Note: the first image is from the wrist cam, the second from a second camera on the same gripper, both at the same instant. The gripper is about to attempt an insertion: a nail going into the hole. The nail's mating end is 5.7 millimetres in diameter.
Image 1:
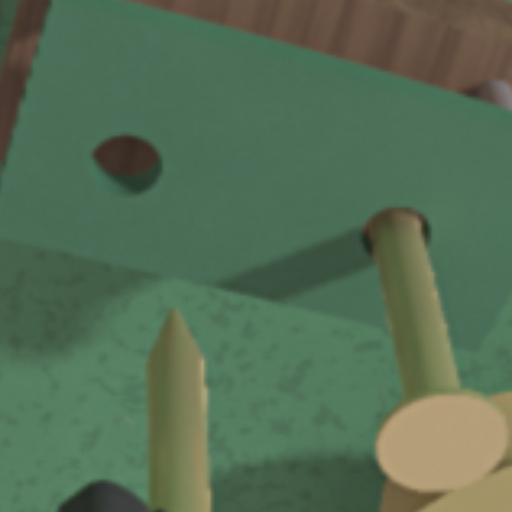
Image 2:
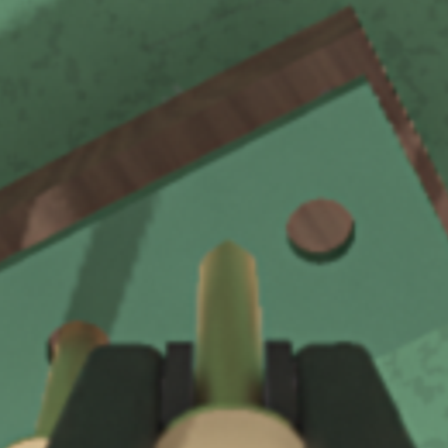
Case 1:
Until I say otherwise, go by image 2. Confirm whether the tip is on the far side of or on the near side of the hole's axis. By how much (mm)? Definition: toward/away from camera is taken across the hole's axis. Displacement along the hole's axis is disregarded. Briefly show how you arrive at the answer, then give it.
Image 2: tip at (228, 242), hole at (320, 231)
Image 1: tip at (173, 310), hole at (125, 166)
Let g be the gap along the axis, d the offset away from image 2's camera, and s the offset to the right in image 2
s ≈ -10.0 mm
In image 2 it looks -0.5 mm out along the axis: 0.34 g + 0.94 d + 0.08 s = -0.5
In image 1 it looks 14.8 mm out along the axis: 0.54 g - 0.67 d - 0.52 s = 14.8
Solving: g = 12.5 mm, d = -4.2 mm
Answer: 4.2 mm to the near side
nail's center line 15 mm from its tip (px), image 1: (176, 406)
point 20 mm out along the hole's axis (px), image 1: (123, 278)
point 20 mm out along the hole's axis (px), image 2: (332, 299)
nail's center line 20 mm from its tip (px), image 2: (228, 318)
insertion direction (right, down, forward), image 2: [0.02, -0.33, 0.94]
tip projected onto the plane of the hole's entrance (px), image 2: (227, 203)
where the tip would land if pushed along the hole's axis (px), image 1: (171, 240)
